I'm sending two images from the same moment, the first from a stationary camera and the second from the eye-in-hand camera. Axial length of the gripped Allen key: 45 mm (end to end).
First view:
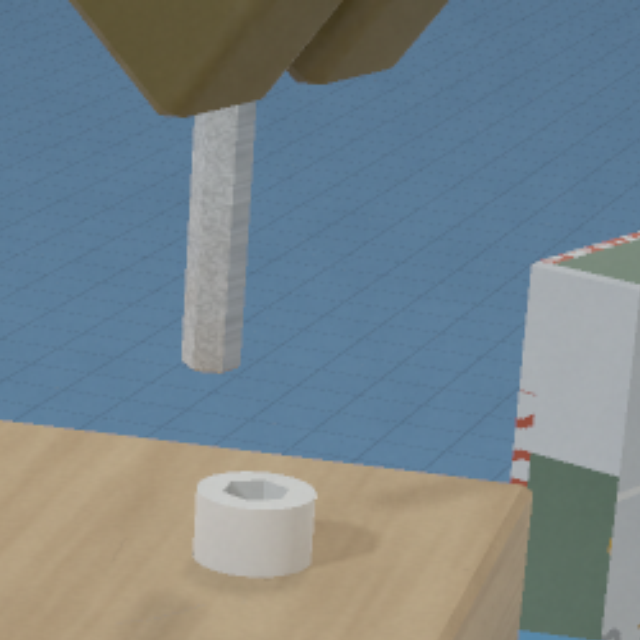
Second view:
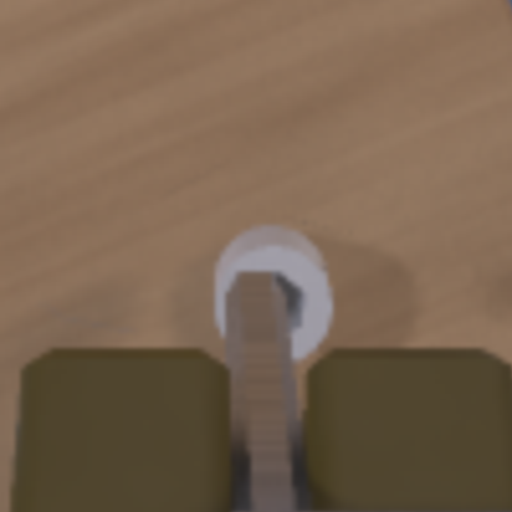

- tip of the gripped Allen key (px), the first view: (210, 366)
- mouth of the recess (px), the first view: (256, 490)
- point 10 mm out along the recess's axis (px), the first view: (264, 365)
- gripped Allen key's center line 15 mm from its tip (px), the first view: (221, 171)
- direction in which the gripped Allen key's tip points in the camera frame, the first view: [-0.03, 0.92, 0.40]
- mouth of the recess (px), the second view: (273, 306)
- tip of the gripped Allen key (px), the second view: (254, 296)
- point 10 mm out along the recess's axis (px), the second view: (278, 351)
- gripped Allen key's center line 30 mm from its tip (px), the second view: (267, 463)
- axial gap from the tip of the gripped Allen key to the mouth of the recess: 9 mm
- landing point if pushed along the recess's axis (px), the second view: (251, 256)
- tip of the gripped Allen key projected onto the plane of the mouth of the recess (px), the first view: (203, 484)

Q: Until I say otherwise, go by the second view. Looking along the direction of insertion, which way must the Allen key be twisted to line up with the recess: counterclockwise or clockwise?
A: counterclockwise

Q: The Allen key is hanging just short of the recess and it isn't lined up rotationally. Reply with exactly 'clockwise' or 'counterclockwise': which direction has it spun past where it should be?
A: clockwise

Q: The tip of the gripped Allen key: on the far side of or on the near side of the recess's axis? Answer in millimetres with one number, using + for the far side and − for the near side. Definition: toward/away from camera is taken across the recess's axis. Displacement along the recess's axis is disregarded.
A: -4

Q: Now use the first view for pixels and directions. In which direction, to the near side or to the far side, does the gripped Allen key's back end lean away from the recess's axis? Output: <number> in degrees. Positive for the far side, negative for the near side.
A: 0

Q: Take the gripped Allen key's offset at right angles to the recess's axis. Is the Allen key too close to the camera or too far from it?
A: Too far

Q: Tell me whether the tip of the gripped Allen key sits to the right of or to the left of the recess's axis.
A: left

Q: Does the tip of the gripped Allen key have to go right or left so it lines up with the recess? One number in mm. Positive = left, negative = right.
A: -4
